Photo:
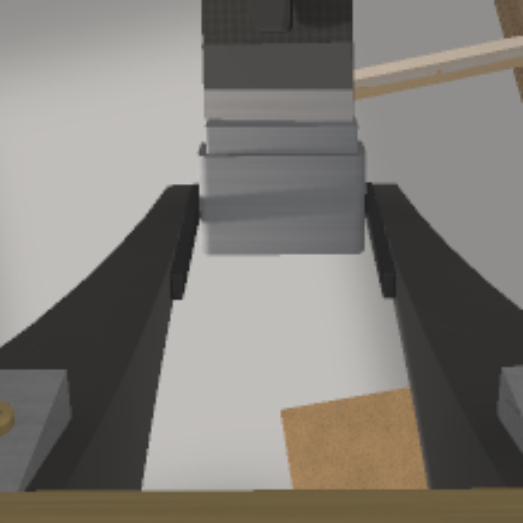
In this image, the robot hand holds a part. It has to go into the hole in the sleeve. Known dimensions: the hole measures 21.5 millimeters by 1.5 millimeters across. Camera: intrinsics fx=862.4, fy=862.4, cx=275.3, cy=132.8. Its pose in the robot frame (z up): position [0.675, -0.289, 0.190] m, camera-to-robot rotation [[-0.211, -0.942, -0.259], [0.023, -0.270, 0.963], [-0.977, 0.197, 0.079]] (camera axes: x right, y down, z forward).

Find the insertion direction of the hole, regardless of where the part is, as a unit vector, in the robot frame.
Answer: [-0.98, 0.00, 0.20]

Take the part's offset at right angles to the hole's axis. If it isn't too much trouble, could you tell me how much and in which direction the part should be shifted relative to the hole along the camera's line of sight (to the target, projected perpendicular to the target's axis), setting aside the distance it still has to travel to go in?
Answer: 42 mm away from the camera

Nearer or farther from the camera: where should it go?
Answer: farther

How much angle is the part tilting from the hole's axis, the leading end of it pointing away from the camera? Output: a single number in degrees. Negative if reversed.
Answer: -9

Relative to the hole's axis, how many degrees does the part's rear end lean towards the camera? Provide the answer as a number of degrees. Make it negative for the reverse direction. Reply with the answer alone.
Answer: -9

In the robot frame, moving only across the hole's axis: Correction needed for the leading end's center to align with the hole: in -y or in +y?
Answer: +y

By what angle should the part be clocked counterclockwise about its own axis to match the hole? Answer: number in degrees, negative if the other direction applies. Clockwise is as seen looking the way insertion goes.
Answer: 20

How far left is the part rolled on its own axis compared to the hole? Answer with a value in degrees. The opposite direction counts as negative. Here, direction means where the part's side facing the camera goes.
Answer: 20

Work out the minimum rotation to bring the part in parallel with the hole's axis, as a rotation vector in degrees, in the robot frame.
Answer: [-2, 1, -8]
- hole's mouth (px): (281, 121)
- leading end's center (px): (277, 119)
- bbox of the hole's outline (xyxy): [222, 120, 340, 123]
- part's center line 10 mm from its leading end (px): (275, 43)
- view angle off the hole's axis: 75°
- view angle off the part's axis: 84°
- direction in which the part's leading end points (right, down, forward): [0.02, 0.99, 0.12]
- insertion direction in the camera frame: [0.01, 0.96, 0.27]
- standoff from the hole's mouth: 11 mm
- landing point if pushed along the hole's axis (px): (278, 201)
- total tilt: 9°
